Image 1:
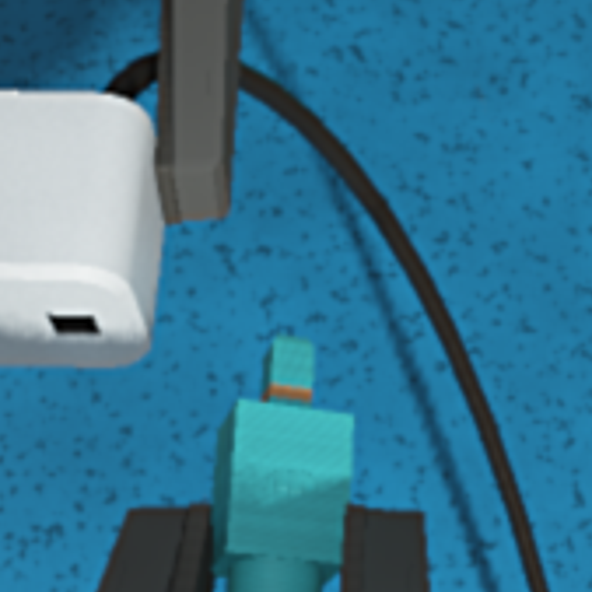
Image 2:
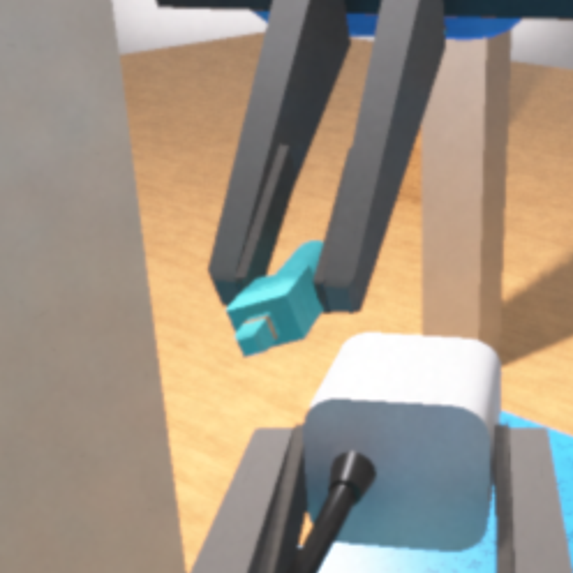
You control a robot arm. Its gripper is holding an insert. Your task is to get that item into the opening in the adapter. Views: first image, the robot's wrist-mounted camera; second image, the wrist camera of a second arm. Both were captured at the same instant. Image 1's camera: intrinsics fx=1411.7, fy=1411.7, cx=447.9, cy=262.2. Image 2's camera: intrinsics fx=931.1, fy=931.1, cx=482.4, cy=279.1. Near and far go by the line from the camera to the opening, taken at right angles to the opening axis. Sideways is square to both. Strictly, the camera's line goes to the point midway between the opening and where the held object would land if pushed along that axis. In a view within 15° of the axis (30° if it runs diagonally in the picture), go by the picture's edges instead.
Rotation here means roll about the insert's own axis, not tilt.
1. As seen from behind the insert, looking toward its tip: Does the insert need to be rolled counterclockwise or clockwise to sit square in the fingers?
counterclockwise
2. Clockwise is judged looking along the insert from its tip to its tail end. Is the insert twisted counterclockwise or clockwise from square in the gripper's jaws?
counterclockwise
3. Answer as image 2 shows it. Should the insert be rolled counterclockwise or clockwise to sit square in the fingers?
clockwise
